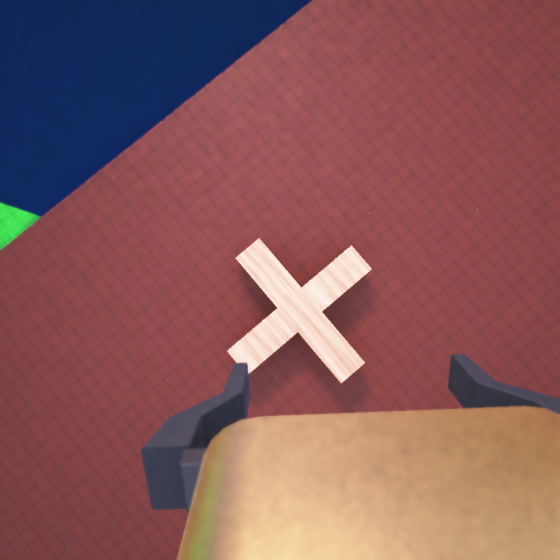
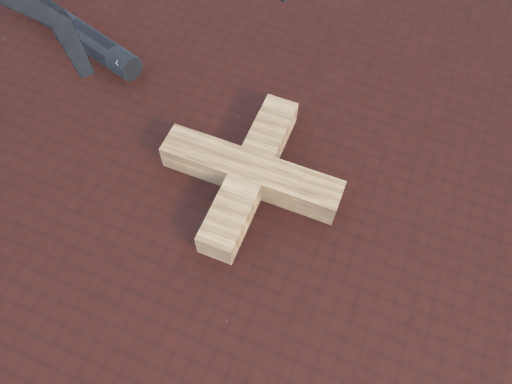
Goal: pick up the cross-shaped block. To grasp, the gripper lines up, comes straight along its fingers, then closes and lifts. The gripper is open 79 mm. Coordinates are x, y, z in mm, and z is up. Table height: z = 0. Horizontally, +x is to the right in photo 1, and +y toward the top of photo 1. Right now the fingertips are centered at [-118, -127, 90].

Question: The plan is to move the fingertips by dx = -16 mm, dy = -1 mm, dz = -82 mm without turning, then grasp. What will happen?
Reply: A finger hits the cross-shaped block on the way in.
